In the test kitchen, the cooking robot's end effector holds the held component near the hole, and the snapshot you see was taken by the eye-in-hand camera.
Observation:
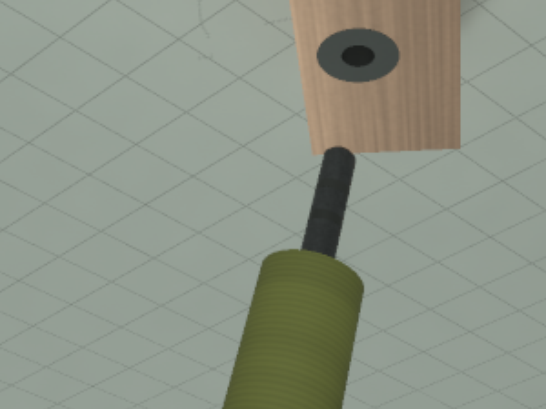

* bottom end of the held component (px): x=341, y=153
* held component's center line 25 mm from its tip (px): x=284, y=398
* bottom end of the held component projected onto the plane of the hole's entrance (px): x=340, y=52
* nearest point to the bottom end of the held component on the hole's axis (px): x=360, y=156

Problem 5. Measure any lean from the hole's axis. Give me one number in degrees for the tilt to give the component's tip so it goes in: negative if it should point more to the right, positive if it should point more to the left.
+12°

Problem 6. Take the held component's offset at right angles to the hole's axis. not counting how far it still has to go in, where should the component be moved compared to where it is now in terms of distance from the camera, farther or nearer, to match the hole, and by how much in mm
farther, 0.6 mm

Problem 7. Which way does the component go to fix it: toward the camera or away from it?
Away from the camera, 0.6 mm.

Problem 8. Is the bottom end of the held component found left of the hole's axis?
yes

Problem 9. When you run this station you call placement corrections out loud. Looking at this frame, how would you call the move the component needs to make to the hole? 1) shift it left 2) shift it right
2

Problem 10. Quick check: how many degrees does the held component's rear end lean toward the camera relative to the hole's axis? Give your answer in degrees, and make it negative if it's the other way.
-1
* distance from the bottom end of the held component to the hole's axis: 2.1 mm
